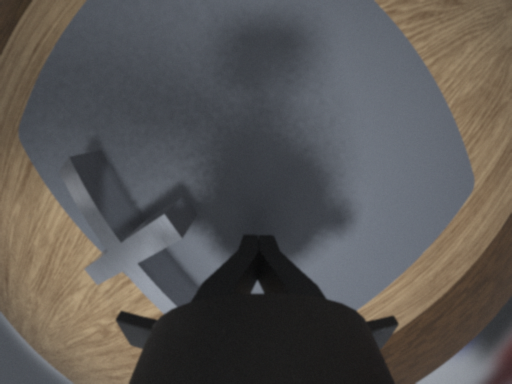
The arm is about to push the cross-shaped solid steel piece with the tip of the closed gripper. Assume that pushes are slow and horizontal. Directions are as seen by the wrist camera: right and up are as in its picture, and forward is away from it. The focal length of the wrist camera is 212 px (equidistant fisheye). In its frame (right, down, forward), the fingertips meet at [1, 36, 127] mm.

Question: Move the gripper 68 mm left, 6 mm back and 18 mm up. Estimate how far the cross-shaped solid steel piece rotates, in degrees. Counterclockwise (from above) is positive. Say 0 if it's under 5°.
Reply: 30

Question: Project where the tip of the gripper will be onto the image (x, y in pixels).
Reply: [149, 220]

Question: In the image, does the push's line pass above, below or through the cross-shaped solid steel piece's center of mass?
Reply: Above it
